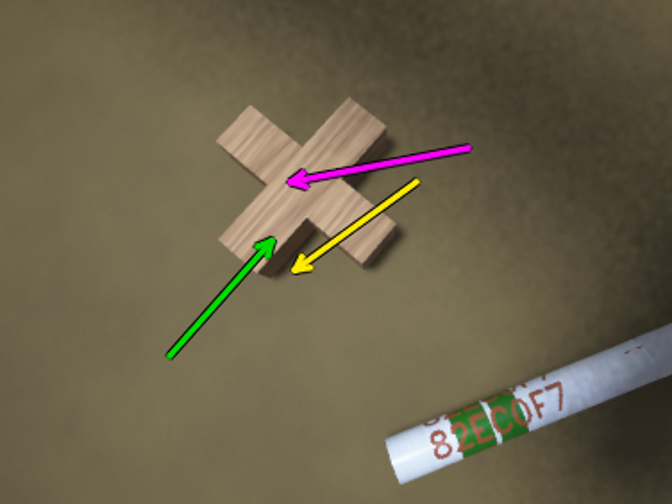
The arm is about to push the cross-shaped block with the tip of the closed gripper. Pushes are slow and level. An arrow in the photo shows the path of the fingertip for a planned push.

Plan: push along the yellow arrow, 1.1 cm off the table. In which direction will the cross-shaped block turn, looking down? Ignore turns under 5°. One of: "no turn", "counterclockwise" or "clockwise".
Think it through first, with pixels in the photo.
The push goes from [416, 181] to [294, 270].
In the photo, it goes mostly left.
The center of mass is at [308, 189].
The push's line passes below the center of mass.
Pushing left, below the center of mass, turns it clockwise.
Answer: clockwise
